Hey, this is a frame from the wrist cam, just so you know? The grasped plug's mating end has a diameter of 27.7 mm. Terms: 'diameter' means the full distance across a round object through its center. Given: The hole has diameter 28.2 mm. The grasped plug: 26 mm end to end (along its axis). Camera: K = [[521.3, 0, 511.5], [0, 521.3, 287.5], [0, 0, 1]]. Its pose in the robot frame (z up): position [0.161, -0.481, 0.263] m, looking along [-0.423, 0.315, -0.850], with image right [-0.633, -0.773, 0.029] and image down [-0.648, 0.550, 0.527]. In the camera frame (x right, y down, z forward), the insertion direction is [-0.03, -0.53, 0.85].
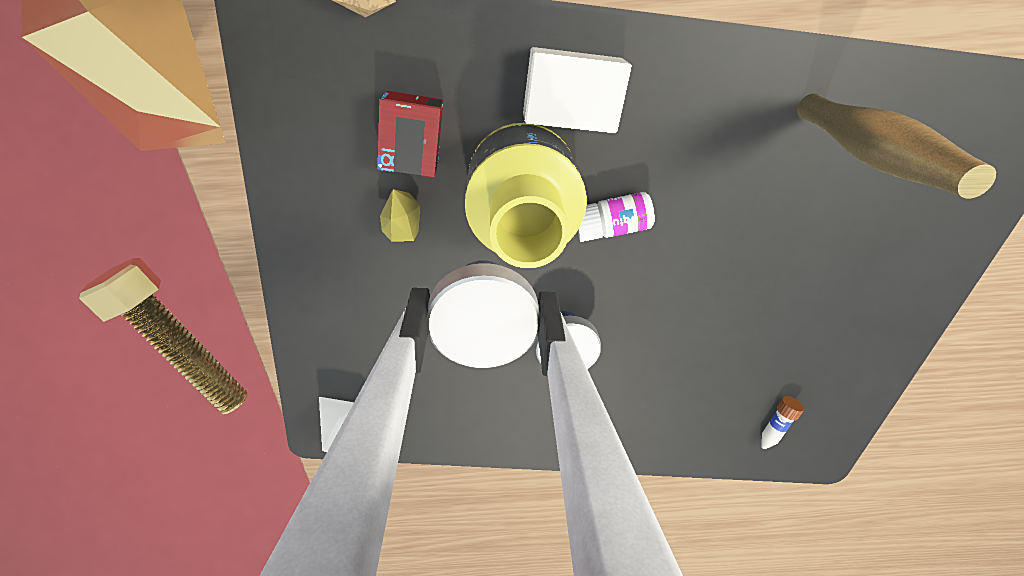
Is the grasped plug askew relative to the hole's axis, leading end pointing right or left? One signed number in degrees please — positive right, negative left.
-2
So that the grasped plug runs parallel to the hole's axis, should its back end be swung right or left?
left
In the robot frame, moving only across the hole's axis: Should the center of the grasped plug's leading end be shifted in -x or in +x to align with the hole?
-x
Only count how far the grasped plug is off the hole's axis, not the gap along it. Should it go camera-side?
Yes.
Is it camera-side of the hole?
No.
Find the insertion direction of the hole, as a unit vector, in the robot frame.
[0.00, 0.00, -1.00]
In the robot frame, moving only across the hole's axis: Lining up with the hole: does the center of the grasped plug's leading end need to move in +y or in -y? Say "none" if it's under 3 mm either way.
-y
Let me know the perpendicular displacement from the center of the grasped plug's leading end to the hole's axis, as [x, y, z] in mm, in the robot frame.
[-7.0, -19.3, 0.0]
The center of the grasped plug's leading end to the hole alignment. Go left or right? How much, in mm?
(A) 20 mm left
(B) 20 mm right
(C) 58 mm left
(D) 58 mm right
B
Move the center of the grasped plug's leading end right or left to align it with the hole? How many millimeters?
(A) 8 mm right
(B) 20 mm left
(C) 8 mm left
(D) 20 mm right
D
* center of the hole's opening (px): x=529, y=233
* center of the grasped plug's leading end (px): x=482, y=284
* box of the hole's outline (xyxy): [496, 202, 562, 262]
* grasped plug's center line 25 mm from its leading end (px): x=483, y=323
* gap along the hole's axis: 30 mm
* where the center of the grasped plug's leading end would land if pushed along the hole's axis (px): x=484, y=248
